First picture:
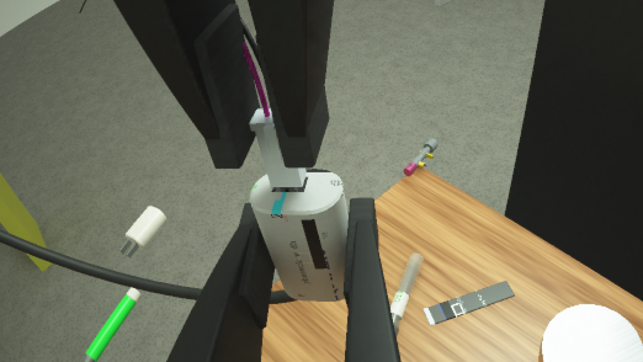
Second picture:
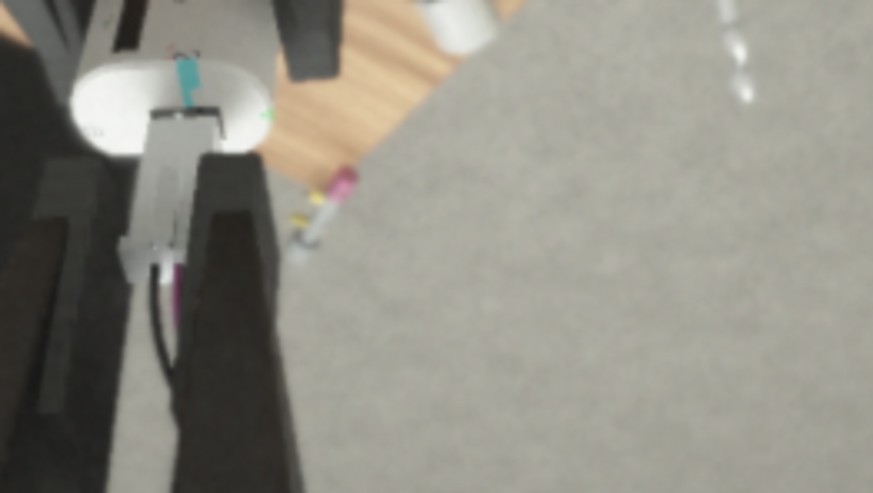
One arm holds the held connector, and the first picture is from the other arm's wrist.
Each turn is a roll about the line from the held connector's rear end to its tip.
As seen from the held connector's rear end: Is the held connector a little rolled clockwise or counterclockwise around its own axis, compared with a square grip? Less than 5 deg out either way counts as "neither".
neither

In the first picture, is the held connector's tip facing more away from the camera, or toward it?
away
